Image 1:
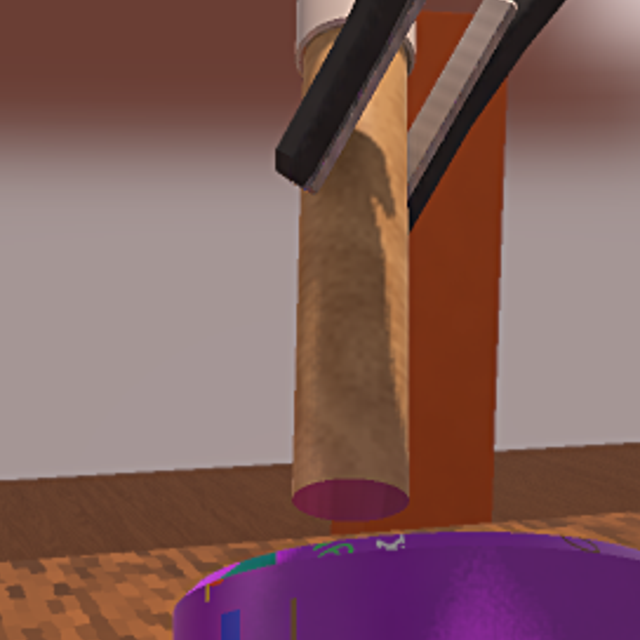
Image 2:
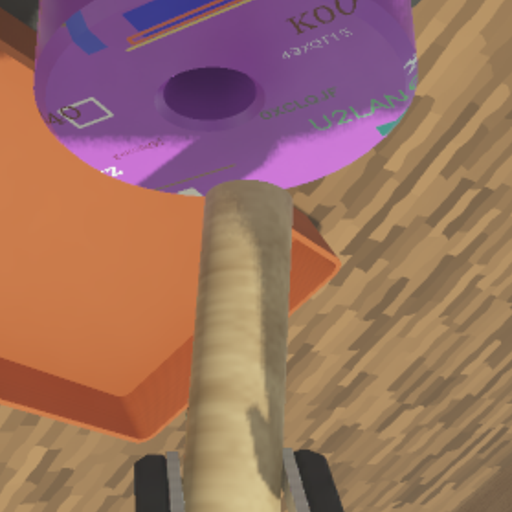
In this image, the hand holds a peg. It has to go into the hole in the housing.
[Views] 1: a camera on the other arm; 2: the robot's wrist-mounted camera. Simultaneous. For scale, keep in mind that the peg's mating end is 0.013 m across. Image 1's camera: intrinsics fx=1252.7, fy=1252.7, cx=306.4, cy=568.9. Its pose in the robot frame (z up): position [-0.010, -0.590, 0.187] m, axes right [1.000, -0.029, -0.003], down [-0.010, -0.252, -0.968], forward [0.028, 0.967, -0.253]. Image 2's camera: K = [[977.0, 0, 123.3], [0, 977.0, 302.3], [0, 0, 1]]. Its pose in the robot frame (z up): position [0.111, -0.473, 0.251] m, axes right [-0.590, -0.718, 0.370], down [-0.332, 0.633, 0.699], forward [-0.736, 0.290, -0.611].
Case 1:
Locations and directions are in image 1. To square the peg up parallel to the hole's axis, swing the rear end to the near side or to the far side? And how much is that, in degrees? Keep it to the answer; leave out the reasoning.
4.0° to the near side
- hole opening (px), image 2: (209, 101)
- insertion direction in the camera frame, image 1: [0.02, 0.97, -0.25]
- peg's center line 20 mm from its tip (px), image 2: (241, 326)
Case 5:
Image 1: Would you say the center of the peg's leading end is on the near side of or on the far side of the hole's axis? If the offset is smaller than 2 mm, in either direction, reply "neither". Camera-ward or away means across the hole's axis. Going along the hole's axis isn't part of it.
neither
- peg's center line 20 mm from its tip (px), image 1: (352, 340)
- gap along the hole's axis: 11.3 mm
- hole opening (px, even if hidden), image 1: (454, 598)
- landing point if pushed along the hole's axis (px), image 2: (246, 136)
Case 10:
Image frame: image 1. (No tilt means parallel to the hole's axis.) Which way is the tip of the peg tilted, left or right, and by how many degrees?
Left, 1.8 degrees
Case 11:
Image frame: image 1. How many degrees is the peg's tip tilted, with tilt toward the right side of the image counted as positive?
-1.8°
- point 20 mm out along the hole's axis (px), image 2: (210, 224)
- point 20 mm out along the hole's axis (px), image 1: (446, 426)
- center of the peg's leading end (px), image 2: (248, 201)
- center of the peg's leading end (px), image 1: (350, 501)
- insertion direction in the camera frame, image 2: [0.03, -0.92, 0.39]
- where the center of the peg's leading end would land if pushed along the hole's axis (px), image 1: (353, 600)
